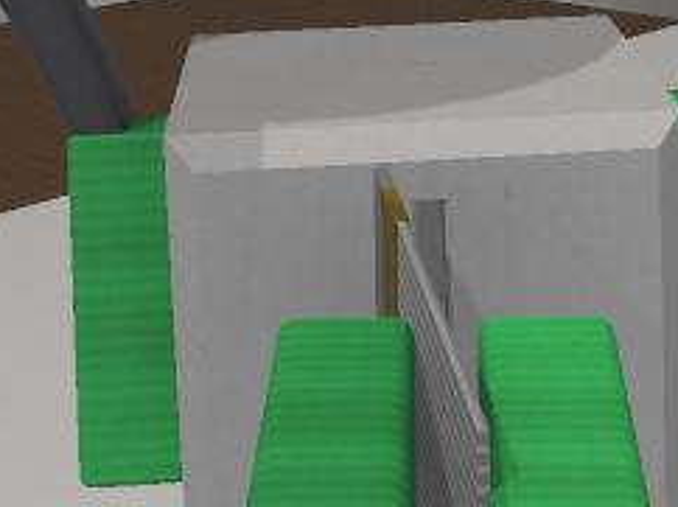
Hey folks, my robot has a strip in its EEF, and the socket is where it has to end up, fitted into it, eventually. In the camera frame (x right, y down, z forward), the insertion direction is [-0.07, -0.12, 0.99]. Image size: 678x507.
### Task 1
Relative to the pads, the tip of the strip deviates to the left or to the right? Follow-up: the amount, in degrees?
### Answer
11° left
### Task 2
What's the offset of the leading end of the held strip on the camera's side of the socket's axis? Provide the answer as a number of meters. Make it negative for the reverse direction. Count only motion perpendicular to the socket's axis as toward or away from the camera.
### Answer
+0.0051
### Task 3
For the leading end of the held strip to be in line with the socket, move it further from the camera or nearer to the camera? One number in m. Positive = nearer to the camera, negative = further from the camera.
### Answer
-0.0051
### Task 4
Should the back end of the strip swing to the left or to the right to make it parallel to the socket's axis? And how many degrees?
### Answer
6° left
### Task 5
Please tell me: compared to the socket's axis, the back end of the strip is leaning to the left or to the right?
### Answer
Right
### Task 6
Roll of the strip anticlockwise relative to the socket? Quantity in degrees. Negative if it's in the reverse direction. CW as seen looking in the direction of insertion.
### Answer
-1
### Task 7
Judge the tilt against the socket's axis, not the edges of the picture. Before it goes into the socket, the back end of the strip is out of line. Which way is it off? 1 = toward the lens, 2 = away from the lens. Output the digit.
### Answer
2
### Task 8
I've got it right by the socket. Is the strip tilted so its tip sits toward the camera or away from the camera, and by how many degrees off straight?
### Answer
Tip toward the camera, 7°
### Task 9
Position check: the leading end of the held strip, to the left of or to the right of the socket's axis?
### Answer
Left
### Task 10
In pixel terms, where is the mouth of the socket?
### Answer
(435, 351)
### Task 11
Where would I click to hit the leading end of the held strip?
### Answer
(383, 305)
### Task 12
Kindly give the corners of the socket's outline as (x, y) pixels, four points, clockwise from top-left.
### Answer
(415, 204), (444, 202), (454, 494), (426, 496)
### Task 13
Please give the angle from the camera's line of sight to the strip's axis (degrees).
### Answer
29
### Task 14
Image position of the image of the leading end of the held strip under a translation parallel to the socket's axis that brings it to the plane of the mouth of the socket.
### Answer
(382, 298)
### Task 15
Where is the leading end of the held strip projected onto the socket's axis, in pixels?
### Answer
(436, 358)
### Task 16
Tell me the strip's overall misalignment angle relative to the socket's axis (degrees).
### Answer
9
